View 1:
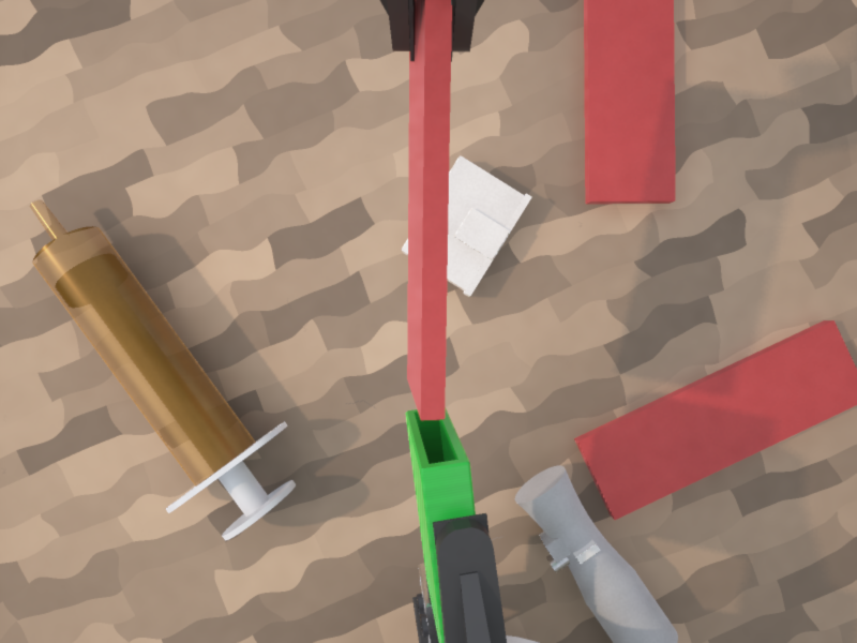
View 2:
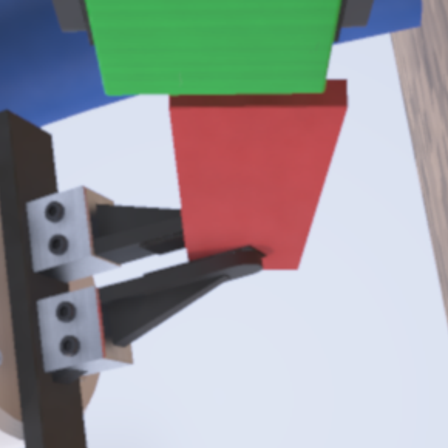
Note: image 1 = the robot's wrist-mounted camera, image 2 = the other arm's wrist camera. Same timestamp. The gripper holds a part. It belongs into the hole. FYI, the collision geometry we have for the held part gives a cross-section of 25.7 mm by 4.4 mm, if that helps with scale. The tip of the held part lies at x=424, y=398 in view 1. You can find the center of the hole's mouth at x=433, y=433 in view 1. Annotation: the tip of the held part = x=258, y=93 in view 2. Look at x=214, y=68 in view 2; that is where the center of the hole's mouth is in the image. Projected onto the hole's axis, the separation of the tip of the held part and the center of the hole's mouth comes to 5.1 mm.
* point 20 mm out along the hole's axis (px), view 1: x=421, y=331
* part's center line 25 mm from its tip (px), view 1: x=425, y=273
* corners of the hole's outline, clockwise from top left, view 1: x=413, y=412, x=437, y=408, x=458, y=459, x=428, y=464
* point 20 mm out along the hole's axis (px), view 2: x=215, y=145
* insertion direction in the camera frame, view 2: [-0.01, -0.26, -0.97]
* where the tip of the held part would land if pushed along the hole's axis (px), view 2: x=259, y=71
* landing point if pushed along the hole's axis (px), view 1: x=427, y=422
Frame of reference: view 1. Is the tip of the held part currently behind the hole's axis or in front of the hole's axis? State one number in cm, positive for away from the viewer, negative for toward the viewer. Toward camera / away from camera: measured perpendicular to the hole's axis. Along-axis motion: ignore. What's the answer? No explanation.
0.62
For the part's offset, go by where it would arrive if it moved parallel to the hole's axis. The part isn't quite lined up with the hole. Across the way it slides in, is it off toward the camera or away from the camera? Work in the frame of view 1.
away
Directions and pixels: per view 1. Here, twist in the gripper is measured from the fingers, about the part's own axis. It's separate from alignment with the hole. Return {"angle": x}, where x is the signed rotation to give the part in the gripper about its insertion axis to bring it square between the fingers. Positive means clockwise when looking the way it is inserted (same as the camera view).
{"angle": 7.4}
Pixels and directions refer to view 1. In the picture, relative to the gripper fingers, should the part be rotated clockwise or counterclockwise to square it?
It should be rotated clockwise.
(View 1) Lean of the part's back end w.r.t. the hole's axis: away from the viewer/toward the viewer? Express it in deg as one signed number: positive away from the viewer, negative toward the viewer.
0.6
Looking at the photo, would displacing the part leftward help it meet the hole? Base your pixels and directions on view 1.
No
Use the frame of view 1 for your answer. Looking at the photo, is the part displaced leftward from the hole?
Yes
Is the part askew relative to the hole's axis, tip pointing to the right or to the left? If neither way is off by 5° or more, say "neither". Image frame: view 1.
left
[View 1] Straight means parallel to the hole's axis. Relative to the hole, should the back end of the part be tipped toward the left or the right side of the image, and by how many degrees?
Toward the left side, 7.3 degrees
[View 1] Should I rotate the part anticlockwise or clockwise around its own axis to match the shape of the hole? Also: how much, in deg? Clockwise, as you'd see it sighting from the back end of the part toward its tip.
0.4° clockwise
